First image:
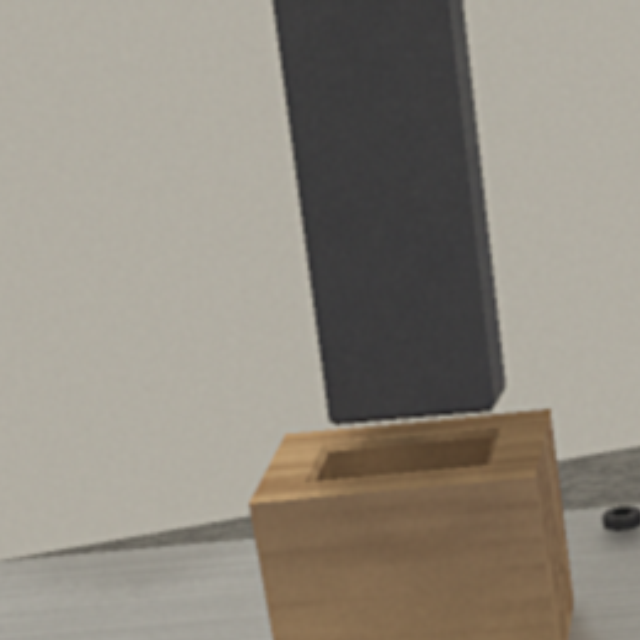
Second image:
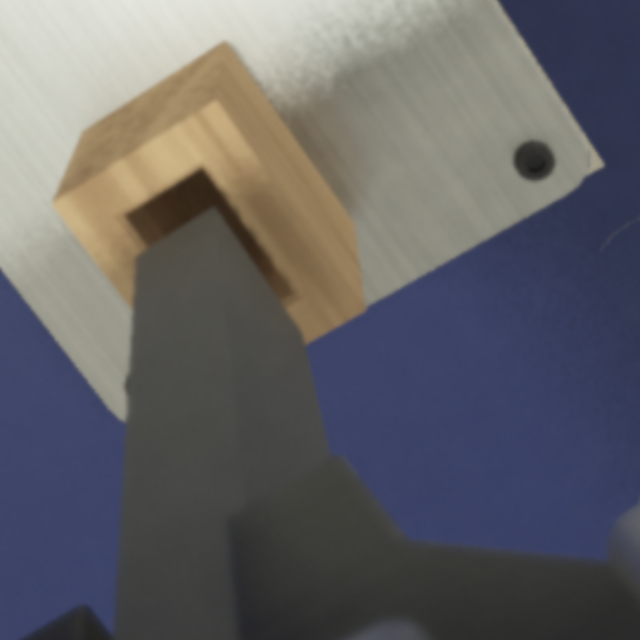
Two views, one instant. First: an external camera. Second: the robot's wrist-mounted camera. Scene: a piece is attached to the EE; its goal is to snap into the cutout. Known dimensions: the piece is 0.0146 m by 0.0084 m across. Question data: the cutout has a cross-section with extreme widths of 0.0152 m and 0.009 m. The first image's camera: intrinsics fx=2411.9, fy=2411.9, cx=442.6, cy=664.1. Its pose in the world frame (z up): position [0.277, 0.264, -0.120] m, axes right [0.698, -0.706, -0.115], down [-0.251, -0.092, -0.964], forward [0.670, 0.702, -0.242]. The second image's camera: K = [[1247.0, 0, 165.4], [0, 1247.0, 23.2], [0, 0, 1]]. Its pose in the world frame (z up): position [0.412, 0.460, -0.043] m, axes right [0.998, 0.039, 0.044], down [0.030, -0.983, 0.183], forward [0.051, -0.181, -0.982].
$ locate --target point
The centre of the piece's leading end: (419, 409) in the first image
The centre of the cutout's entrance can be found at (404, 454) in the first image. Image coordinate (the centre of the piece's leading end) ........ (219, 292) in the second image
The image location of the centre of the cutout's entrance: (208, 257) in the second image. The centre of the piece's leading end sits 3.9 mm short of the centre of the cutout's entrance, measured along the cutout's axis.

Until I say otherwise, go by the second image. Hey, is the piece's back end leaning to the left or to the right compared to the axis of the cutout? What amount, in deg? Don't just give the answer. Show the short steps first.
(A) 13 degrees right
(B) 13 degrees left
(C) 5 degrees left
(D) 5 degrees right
Tip at (219, 292)
30 mm back along its center line: (238, 484)
If it were straight, that would be at (198, 505)
The difference has a component of 37.2 px to the right
At about 14.95 px/mm, that's 37.2 / 14.95 = 2.5 mm
Its back end leans asin(2.5 / 30) = 5° that way, so its tip points to the left
Answer: D

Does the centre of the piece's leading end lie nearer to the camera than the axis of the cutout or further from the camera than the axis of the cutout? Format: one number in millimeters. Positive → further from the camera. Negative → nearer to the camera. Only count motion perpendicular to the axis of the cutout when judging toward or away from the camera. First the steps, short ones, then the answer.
The second image: tip at (219, 292), cutout at (208, 257)
The first image: tip at (419, 409), cutout at (404, 454)
Let g be the gap along the axis, d the offset away from the second image's camera, and s the offset to the right in the second image
s ≈ 1.3 mm
In the second image it looks 3.0 mm out along the axis: 0.45 g + 0.89 d - 0.01 s = 3.0
In the first image it looks 3.7 mm out along the axis: 0.95 g - 0.24 d + 0.2 s = 3.7
Solving: g = 4.0 mm, d = 1.4 mm
Answer: +1.4

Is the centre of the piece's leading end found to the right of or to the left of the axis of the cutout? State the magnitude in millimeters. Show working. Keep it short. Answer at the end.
Tip at (219, 292), cutout at (208, 257)
Gap along the axis ≈ 3.9 mm
Pushed straight in, it lands at (221, 272)
Its miss has a component of 14.3 px to the right
Scale that way ≈ 10.74 px/mm
Offset = 14.3 / 10.74 = 1.3 mm
Answer: right, 1.3 mm

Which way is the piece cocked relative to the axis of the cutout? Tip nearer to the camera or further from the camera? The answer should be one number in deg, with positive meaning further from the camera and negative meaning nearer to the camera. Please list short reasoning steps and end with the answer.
If it were straight, the piece would be seen about 28° from end-on
It's seen about 25° from end-on
Its back end leans 28 - 25 = 3° nearer to the camera, so its tip points further from the camera
Answer: +3
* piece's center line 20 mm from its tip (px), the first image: (391, 180)
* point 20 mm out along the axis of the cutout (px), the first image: (371, 232)
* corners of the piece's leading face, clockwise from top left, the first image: (351, 407), (500, 394), (490, 412), (336, 425)
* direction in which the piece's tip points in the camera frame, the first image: [0.12, 0.95, 0.30]
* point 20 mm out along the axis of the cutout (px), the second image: (194, 373)
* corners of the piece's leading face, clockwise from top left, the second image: (143, 254), (212, 212), (294, 328), (226, 369)
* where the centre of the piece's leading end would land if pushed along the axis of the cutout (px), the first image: (425, 452)

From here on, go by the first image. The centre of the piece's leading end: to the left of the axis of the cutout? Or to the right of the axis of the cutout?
right

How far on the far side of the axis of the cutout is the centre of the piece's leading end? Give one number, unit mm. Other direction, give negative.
-0.2
